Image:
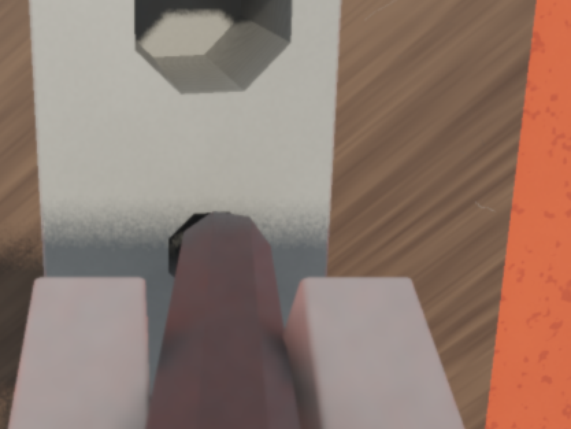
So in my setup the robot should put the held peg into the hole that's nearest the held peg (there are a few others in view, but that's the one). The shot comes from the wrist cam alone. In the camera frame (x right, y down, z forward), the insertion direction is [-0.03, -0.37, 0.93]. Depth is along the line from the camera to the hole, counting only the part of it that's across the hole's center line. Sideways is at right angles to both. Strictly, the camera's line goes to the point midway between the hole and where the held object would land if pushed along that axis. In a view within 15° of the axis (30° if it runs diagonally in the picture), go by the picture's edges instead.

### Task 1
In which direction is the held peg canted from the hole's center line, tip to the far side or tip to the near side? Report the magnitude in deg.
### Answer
far side, 9°

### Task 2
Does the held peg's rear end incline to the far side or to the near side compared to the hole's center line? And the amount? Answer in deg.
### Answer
near side, 9°

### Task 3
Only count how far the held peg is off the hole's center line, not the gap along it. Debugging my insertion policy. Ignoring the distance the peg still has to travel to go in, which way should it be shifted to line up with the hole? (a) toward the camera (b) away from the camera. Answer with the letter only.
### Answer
b

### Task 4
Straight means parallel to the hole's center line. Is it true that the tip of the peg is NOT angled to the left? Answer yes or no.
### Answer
yes
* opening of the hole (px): (211, 253)
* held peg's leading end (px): (223, 255)
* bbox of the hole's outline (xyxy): [168, 211, 254, 294]
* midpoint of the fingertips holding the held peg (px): (210, 337)
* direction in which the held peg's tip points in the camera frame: [0.14, -0.30, 0.94]
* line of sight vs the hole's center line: 20°
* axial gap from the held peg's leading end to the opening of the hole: 5.7 mm
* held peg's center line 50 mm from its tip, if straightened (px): (312, 425)
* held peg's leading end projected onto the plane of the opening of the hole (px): (217, 243)
